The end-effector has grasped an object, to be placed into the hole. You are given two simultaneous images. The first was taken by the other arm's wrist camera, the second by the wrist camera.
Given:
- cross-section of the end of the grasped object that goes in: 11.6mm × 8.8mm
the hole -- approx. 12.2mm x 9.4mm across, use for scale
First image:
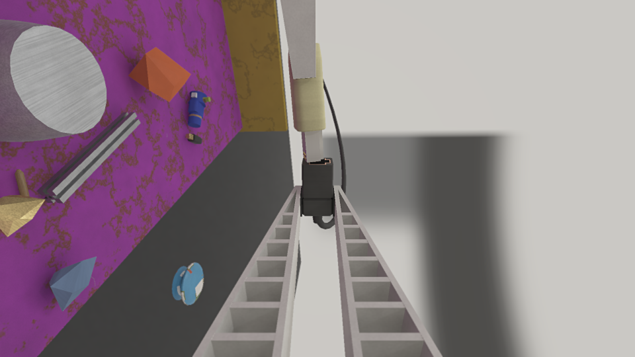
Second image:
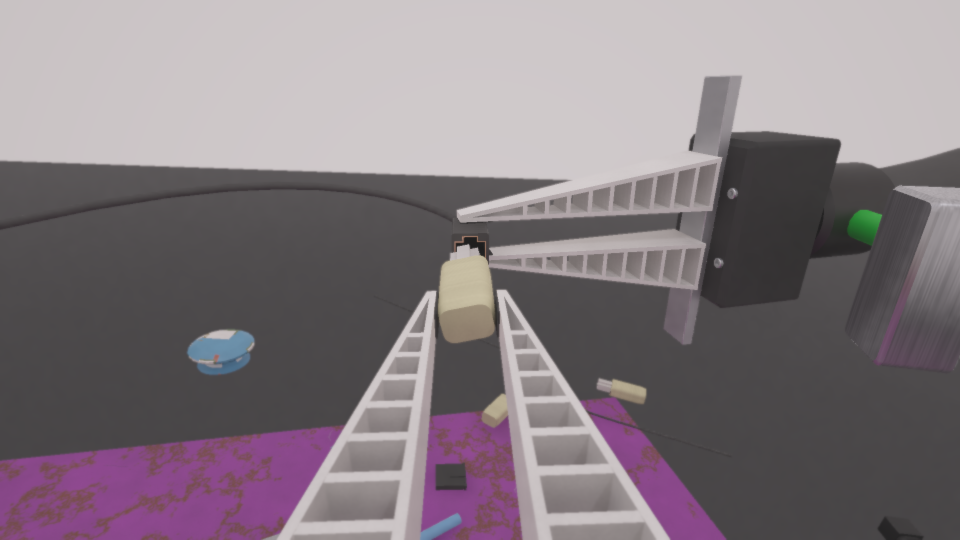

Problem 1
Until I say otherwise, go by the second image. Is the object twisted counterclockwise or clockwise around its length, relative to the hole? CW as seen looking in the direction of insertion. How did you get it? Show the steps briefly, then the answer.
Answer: Across its tip, its midline runs from (452, 260) to (479, 254)
Matched to the hole, that would run from (452, 257) to (479, 257)
So it's rolled about 11° counterclockwise
Answer: counterclockwise

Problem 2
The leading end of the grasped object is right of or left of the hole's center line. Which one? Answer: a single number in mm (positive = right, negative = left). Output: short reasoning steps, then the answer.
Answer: Tip at (465, 257), hole at (470, 250)
Gap along the axis ≈ 0.4 mm
Pushed straight in, it lands at (465, 256)
Its miss has a component of 4.7 px left
Scale that way ≈ 2.4 px/mm
Offset = 4.7 / 2.4 = 2.0 mm
Answer: -2.0

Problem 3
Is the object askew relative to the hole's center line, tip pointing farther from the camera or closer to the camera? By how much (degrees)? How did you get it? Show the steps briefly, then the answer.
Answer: If it were straight, the object would be seen about 20° from end-on
It's seen about 24° from end-on
Its tail end leans 24 - 20 = 4° farther from the camera, so its tip points closer to the camera
Answer: closer, 4 degrees

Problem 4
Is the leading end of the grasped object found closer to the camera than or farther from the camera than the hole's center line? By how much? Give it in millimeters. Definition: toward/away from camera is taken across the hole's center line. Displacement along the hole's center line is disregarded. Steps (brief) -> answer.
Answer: The second image: tip at (465, 257), hole at (470, 250)
The first image: tip at (311, 159), hole at (317, 161)
Let g be the gap along the axis, d the offset away from the second image's camera, and s the offset to the right in the second image
s ≈ -1.9 mm
In the second image it looks 2.7 mm out along the axis: 0.33 g + 0.94 d + 0.01 s = 2.7
In the first image it looks 0.9 mm out along the axis: 0.97 g - 0.01 d - 0.24 s = 0.9
Solving: g = 0.5 mm, d = 2.7 mm
Answer: farther, 2.7 mm

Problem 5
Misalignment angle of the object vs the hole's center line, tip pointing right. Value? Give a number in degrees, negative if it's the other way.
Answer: 0

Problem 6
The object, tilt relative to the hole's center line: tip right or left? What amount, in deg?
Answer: 0 degrees
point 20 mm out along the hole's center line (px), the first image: (317, 119)
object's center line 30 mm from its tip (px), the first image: (307, 96)
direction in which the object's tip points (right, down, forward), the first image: [0.07, 0.96, 0.29]
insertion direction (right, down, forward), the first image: [0.00, 0.96, 0.29]
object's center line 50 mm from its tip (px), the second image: (467, 321)
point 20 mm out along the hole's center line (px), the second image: (471, 268)
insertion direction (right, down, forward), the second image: [-0.04, -0.37, 0.93]
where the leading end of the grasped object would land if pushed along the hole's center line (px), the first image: (311, 160)

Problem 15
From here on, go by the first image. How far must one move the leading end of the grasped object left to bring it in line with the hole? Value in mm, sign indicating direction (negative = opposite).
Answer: -2.8
